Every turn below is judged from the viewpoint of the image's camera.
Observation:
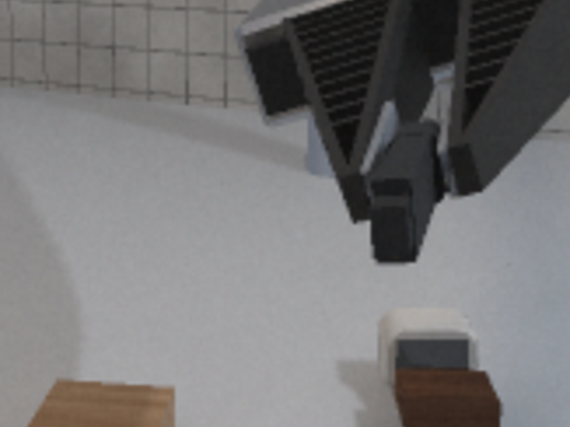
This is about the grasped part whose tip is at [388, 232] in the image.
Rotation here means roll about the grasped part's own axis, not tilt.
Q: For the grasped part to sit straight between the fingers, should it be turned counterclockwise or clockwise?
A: Counterclockwise

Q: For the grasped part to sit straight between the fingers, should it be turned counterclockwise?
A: Yes
